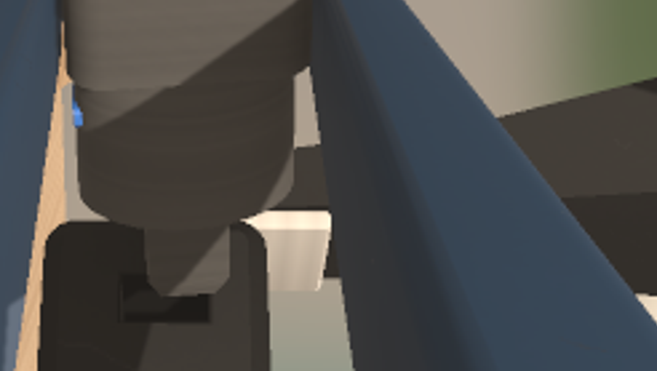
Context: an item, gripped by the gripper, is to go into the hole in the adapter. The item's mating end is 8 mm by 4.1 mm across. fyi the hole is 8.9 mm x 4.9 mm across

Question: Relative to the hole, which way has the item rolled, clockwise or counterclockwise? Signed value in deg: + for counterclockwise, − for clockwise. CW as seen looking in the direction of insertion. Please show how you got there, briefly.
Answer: Across its tip, its midline runs from (160, 286) to (214, 282)
Matched to the hole, that would run from (160, 284) to (214, 284)
So it's rolled about 5° counterclockwise
=> 5
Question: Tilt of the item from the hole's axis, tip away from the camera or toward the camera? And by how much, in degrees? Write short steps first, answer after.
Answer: Tip at (187, 284)
30 mm back along its center line: (184, 38)
If it were straight, that would be at (189, 143)
The difference has a component of 118.0 px away from the camera
At about 10.15 px/mm, that's 118.0 / 10.15 = 11.6 mm
Its back end leans asin(11.6 / 30) = 23° that way, so its tip points toward the camera
=> Toward, 23°
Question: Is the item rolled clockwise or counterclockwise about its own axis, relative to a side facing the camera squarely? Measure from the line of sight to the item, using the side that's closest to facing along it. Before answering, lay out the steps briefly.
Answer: Across its tip, its midline runs from (160, 286) to (214, 282)
Square to the camera, that would run from (160, 285) to (214, 284)
So it's rolled about 5° counterclockwise
=> Counterclockwise
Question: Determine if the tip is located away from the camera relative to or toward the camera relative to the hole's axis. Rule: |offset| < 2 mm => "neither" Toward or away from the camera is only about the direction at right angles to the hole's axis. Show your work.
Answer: Tip at (187, 284), hole at (165, 296)
Gap along the axis ≈ 0.9 mm
Pushed straight in, it lands at (187, 288)
Its miss has a component of 7.8 px away from the camera
Scale that way ≈ 9.86 px/mm
Offset = 7.8 / 9.86 = 0.8 mm
=> neither
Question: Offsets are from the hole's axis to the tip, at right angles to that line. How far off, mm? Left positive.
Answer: -2.2 mm
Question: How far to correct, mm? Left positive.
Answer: 2.2 mm
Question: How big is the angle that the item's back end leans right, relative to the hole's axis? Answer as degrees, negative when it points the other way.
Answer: -1
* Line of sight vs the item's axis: 45°
